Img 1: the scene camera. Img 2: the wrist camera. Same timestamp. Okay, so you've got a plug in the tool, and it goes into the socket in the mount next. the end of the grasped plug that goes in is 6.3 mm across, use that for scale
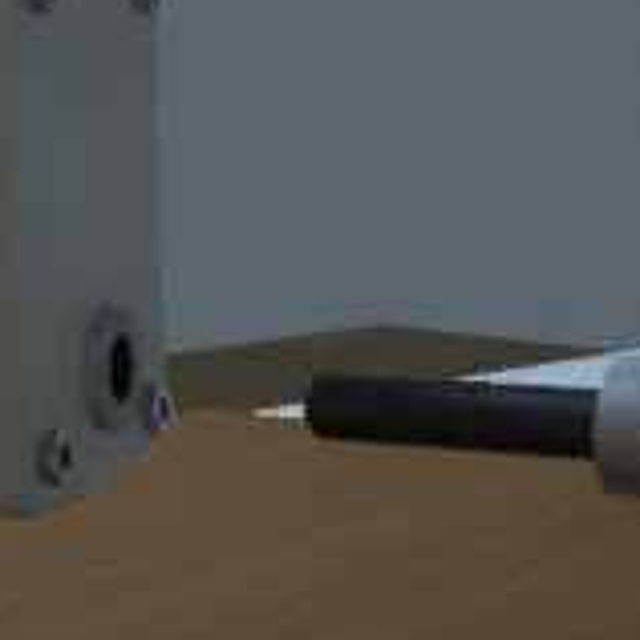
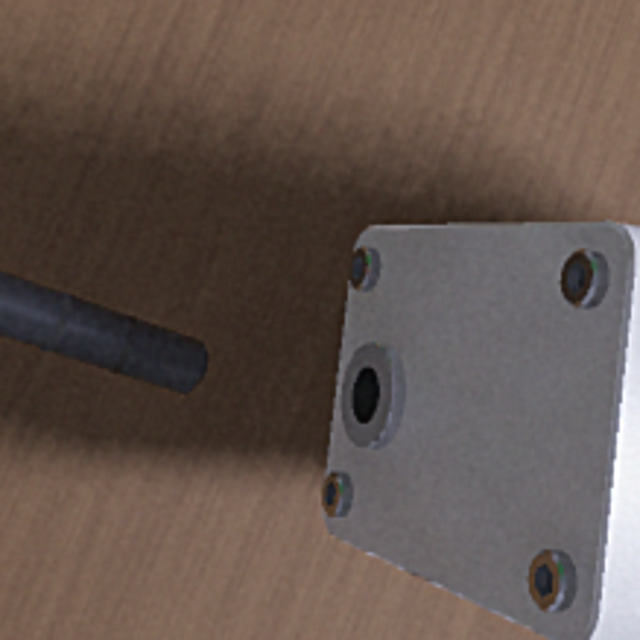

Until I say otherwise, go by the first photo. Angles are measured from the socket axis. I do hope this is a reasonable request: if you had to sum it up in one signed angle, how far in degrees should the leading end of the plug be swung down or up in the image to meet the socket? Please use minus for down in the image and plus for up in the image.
-2°

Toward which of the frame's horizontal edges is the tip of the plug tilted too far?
Toward the top edge

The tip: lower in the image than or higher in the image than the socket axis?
lower

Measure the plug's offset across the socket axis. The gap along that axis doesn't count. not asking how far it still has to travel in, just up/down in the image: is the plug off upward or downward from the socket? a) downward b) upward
a

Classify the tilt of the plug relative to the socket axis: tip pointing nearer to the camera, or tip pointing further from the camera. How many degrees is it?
12° further

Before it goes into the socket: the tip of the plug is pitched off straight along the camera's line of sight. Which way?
Away from the lens

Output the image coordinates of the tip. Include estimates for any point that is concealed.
(314, 405)

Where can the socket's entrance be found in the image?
(120, 368)

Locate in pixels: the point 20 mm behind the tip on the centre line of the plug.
(513, 418)

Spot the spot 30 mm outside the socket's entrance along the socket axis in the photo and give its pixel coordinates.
(424, 376)

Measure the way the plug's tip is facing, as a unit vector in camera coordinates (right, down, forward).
[-0.84, -0.04, 0.53]

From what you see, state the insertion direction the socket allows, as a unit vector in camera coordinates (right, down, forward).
[-0.94, -0.01, 0.34]

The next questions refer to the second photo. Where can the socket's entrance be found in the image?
(365, 395)

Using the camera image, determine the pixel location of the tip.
(199, 370)

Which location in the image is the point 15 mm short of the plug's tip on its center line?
(72, 327)

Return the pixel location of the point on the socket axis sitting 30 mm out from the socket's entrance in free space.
(114, 373)

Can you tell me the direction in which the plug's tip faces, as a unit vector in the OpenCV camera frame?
[0.82, 0.35, 0.45]

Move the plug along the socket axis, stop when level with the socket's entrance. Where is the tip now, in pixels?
(355, 384)

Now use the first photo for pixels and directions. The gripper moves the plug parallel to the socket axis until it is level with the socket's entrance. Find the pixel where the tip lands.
(117, 398)
